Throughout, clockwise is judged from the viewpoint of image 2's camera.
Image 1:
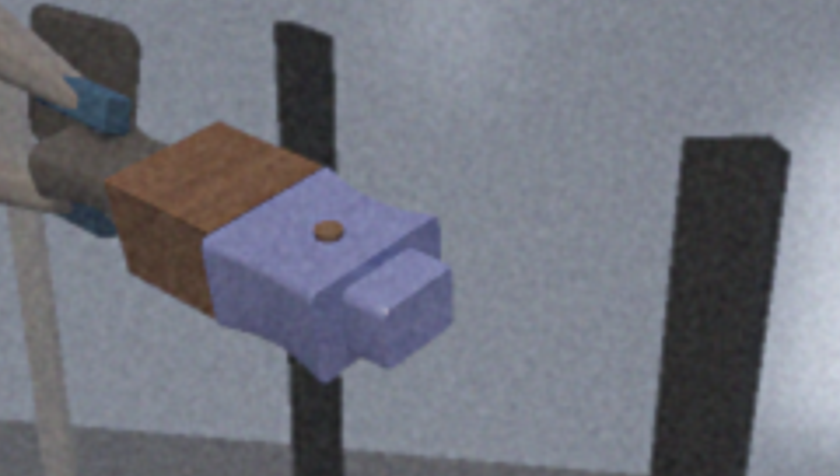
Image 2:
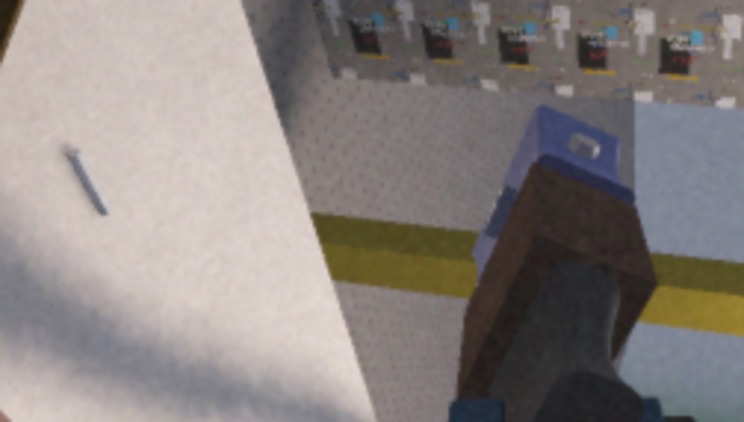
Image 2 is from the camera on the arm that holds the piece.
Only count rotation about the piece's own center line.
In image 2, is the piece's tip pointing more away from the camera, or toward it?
Away
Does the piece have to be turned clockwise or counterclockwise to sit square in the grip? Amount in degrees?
Counterclockwise, 24.5 deg
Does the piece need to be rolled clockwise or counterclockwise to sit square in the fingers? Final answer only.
Counterclockwise
